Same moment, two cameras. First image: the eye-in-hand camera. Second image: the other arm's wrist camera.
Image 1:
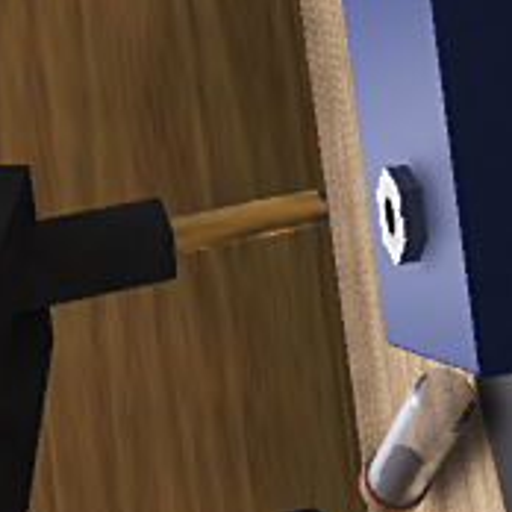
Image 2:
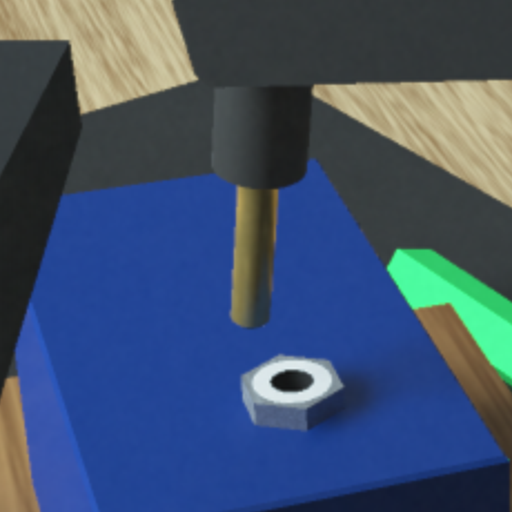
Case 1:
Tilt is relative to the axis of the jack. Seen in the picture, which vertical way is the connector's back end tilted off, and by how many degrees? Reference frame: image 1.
Down, 4°
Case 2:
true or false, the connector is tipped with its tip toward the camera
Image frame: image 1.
false
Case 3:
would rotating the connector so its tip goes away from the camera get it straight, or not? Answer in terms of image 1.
no
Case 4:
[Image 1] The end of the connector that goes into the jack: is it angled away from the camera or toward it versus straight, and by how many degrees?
Away from the camera, 5°
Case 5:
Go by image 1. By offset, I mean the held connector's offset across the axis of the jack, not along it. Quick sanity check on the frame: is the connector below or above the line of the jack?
Above
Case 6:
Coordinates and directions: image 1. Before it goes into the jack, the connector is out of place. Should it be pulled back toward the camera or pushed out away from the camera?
Pulled back
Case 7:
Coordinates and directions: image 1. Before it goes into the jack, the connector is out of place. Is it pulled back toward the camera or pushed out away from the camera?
Pushed out
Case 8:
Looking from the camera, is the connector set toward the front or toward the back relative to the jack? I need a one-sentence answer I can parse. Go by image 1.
It is set toward the back.
